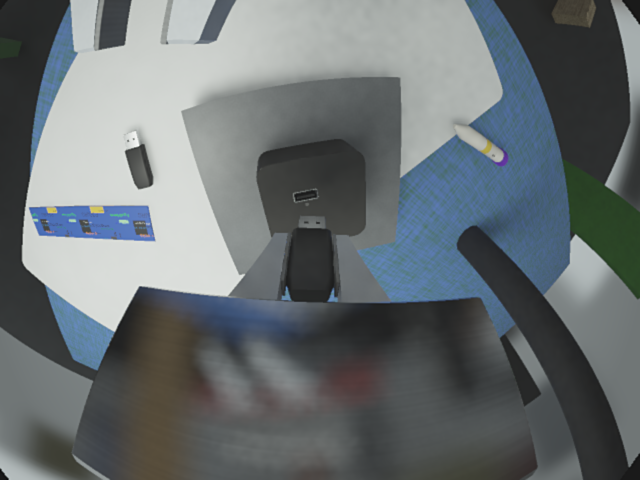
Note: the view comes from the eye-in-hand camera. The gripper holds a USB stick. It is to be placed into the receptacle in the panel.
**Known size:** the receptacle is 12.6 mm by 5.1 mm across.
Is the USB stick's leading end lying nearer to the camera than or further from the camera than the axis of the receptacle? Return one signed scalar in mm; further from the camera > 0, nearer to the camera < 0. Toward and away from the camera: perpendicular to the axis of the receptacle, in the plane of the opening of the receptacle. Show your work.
Tip at (312, 219), receptacle at (305, 195)
Gap along the axis ≈ 21.3 mm
Pushed straight in, it lands at (305, 199)
Its miss has a component of 4.0 px further from the camera
Scale that way ≈ 1.62 px/mm
Offset = 4.0 / 1.62 = 2.5 mm
Final answer: 2.5

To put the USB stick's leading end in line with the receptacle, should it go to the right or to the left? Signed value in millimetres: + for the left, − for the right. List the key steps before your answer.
Tip at (312, 219), receptacle at (305, 195)
Gap along the axis ≈ 21.3 mm
Pushed straight in, it lands at (305, 199)
Its miss has a component of 1.7 px to the left
Scale that way ≈ 1.84 px/mm
Offset = 1.7 / 1.84 = 0.9 mm
Final answer: -0.9

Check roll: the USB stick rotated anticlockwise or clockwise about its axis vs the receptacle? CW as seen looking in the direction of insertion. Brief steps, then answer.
Across its tip, its midline runs from (299, 219) to (324, 220)
Matched to the receptacle, that would run from (299, 221) to (324, 218)
So it's rolled about 9° clockwise
Final answer: clockwise

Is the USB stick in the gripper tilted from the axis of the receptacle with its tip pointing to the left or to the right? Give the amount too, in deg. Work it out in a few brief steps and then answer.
Tip at (312, 219)
30 mm back along its center line: (310, 264)
If it were straight, that would be at (326, 261)
The difference has a component of 15.8 px to the left
At about 2.66 px/mm, that's 15.8 / 2.66 = 5.9 mm
Its tail end leans asin(5.9 / 30) = 11° that way, so its tip points to the right
Final answer: 11 degrees right
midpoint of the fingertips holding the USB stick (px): (311, 240)
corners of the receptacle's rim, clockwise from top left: (293, 193), (316, 189), (317, 197), (295, 201)
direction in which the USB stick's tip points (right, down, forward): [0.01, -0.62, 0.78]
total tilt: 11 degrees
